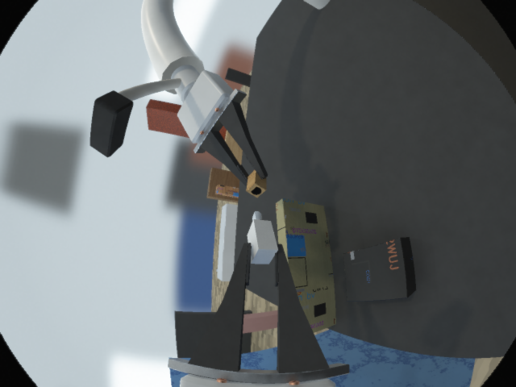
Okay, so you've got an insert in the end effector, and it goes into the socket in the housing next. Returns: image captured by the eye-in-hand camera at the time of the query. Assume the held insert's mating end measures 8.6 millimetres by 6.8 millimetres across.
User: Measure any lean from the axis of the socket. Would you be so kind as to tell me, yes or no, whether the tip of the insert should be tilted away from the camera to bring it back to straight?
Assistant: No
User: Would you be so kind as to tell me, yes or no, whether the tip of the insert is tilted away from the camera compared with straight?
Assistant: Yes
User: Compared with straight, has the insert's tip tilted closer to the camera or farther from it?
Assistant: Farther from the camera.
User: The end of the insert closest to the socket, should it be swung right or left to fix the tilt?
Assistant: It should be swung right.
